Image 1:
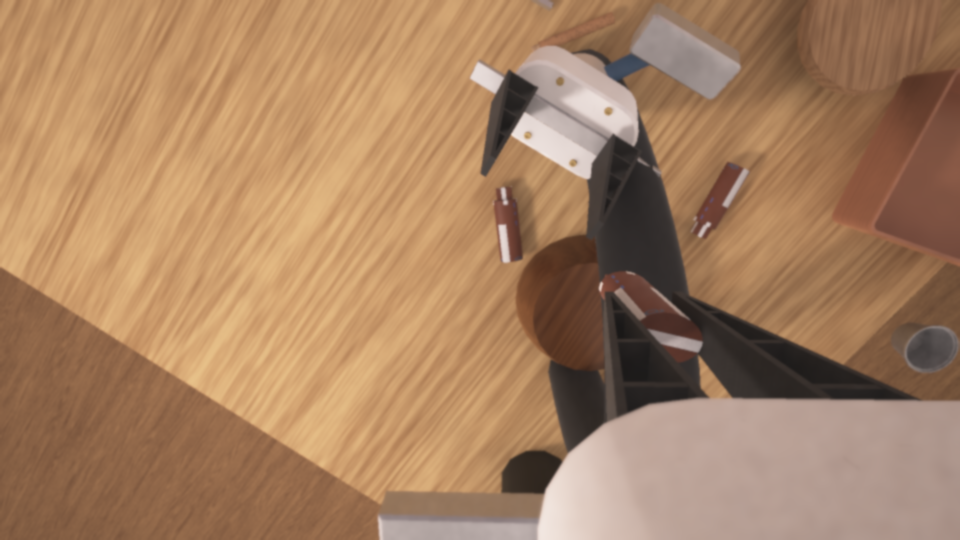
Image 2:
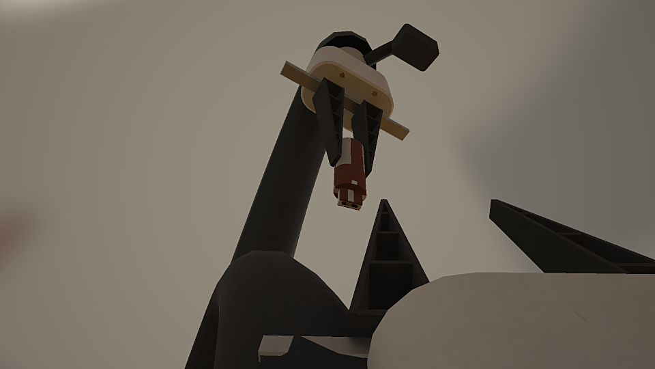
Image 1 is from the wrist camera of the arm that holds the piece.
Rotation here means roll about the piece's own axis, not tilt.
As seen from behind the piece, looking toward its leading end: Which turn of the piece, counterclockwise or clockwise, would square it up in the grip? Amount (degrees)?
counterclockwise, 14 degrees
